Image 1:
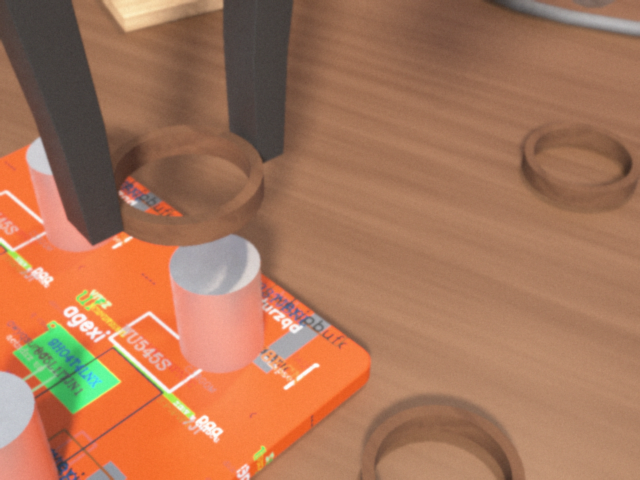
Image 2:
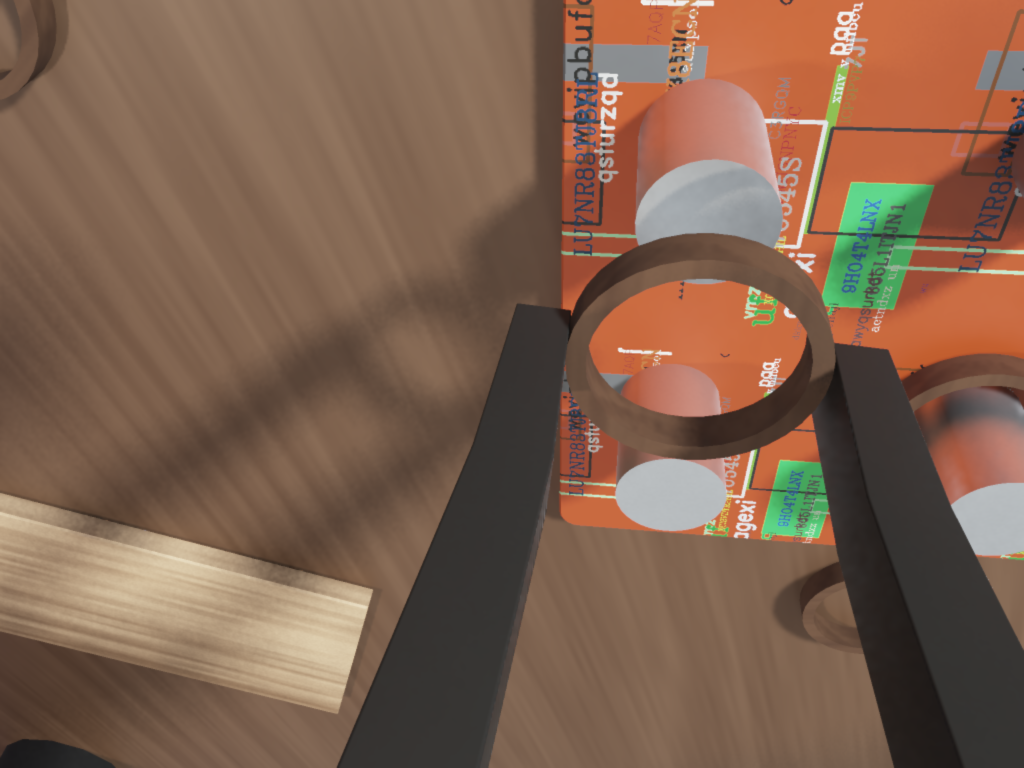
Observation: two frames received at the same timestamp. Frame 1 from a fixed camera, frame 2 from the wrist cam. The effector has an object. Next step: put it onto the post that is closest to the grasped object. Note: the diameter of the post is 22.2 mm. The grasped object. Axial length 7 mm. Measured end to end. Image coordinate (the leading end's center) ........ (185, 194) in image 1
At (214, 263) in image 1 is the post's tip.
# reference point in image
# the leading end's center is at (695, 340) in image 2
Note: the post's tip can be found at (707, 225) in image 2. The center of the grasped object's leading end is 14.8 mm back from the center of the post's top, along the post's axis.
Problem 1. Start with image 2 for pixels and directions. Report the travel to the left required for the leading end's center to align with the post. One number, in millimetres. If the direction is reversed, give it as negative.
-2.9
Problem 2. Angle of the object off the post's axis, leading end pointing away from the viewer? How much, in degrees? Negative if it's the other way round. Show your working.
If it were straight, the object would be seen about 39° from end-on
It's seen about 39° from end-on
Its tail end leans 39 - 39 = 0°
=> 0
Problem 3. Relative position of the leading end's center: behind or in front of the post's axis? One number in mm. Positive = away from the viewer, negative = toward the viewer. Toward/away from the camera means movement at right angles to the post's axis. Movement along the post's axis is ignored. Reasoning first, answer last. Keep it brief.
Image 2: leading end at (695, 340), post at (707, 225)
Image 1: leading end at (185, 194), post at (214, 263)
Let g be the gap along the axis, d the offset away from image 2's camera, and s the offset to the right in image 2
s ≈ -2.9 mm
In image 2 it looks 16.7 mm out along the axis: 0.53 g + 0.85 d + 0.02 s = 16.7
In image 1 it looks -5.5 mm across the axis (right is positive): -0.72 d - 0.7 s = -5.5
Solving: g = 14.8 mm, d = 10.5 mm
=> 10.5
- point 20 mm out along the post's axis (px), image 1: (208, 200)
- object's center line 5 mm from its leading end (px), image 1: (183, 177)
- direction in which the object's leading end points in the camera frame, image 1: [-0.01, 0.74, 0.67]
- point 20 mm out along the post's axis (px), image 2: (713, 303)
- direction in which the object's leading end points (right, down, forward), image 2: [0.12, -0.67, 0.73]
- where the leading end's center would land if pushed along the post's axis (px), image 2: (692, 282)
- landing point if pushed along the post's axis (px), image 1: (190, 239)
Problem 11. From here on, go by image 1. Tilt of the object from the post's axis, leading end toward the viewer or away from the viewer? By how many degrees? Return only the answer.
0°
